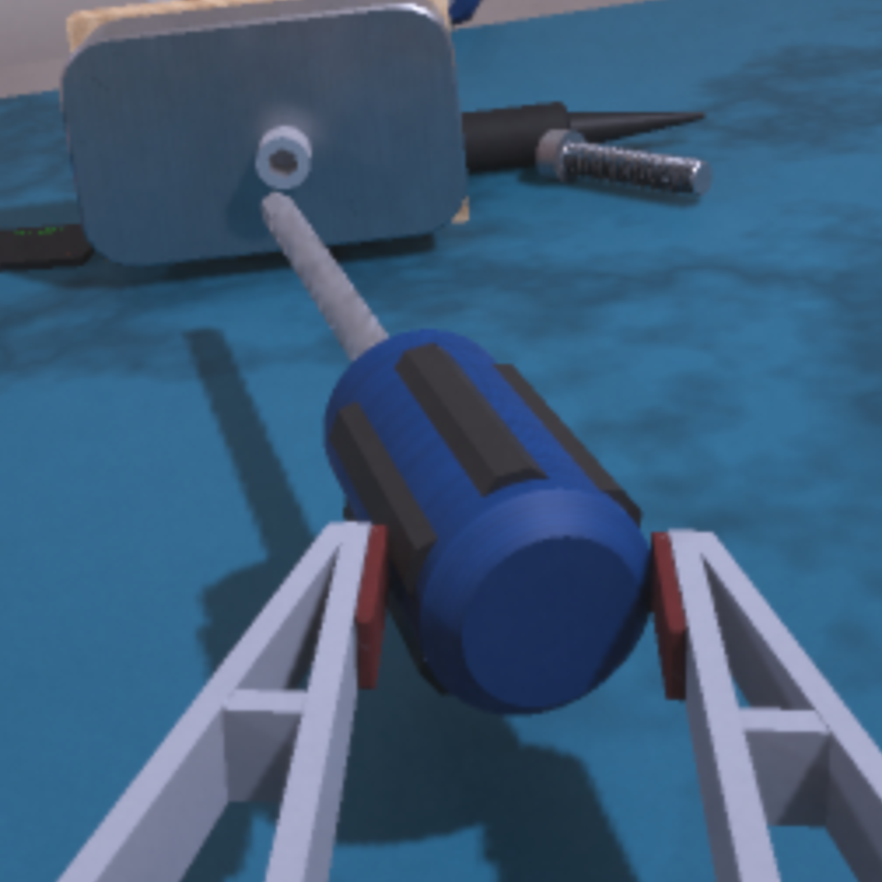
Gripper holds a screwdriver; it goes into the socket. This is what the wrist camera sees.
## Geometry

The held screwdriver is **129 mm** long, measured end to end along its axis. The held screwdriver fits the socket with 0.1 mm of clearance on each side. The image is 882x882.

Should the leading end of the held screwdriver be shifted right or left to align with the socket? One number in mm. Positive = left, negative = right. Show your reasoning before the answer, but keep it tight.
Leading end at (275, 206), socket at (283, 163)
Gap along the axis ≈ 32.7 mm
Pushed straight in, it lands at (282, 155)
Its miss has a component of 1.3 px left
Scale that way ≈ 5.08 px/mm
Offset = 1.3 / 5.08 = 0.3 mm
Final answer: -0.3

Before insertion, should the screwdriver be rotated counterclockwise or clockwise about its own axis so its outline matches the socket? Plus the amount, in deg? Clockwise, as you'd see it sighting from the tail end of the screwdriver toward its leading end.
Unclear from this view: probably between 4° clockwise and 25° counterclockwise. A closer look or another angle would help.

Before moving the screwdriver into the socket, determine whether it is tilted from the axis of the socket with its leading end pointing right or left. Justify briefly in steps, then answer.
Leading end at (275, 206)
50 mm back along its center line: (343, 308)
If it were straight, that would be at (260, 317)
The difference has a component of 81.2 px right
At about 7.06 px/mm, that's 81.2 / 7.06 = 11.5 mm
Its tail end leans asin(11.5 / 50) = 13° that way, so its leading end points left
Final answer: left

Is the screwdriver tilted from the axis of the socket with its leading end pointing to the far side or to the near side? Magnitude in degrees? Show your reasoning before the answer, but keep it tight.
Leading end at (275, 206)
50 mm back along its center line: (343, 308)
If it were straight, that would be at (260, 317)
The difference has a component of 15.3 px to the near side
At about 6.61 px/mm, that's 15.3 / 6.61 = 2.3 mm
Its tail end leans asin(2.3 / 50) = 3° that way, so its leading end points to the far side
Final answer: far side, 3°

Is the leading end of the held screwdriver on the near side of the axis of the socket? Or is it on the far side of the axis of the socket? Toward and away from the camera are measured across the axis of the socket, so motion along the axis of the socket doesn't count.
near side

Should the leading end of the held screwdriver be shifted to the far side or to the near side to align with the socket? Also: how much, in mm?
far side, 1.6 mm
